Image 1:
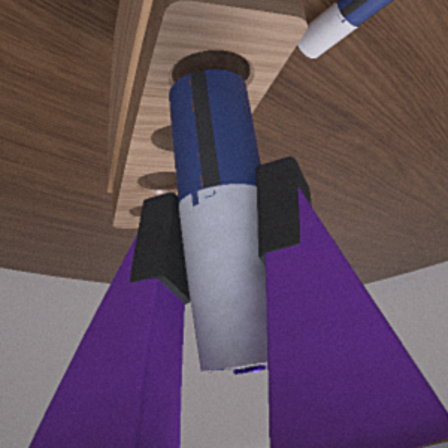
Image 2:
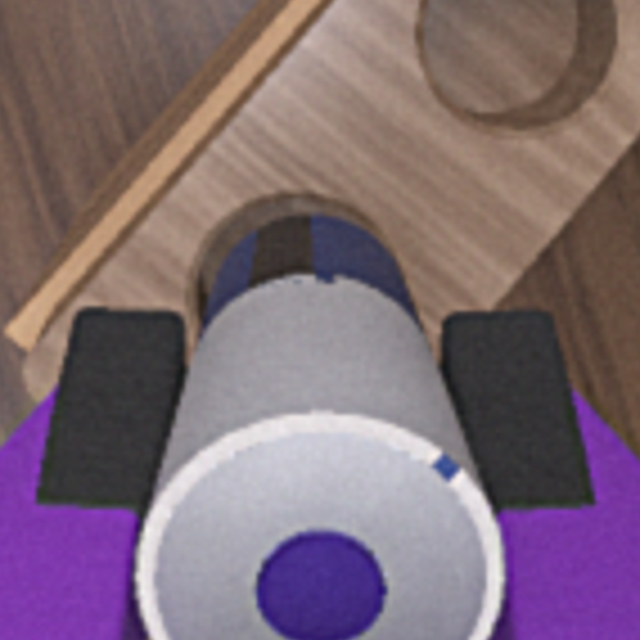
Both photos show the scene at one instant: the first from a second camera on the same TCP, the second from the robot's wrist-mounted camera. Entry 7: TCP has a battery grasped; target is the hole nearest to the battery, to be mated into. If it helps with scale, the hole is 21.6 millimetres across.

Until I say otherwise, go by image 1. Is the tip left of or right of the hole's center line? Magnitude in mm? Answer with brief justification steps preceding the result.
Tip at [207, 91], hole at [211, 76]
Gap along the axis ≈ 4.5 mm
Pushed straight in, it lands at [206, 77]
Its miss has a component of 4.8 px left
Scale that way ≈ 3.68 px/mm
Offset = 4.8 / 3.68 = 1.3 mm
Answer: Left, 1.3 mm
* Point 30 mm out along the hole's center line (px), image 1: [220, 179]
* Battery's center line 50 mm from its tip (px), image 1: [234, 279]
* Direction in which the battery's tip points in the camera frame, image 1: [-0.17, -0.88, 0.44]
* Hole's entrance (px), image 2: [295, 298]
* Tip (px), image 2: [309, 311]
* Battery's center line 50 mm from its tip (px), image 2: [316, 470]
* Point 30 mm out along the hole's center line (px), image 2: [309, 378]
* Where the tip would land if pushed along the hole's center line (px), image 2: [307, 301]
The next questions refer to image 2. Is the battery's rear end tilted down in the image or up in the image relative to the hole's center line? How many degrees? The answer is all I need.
Up, 1 degree
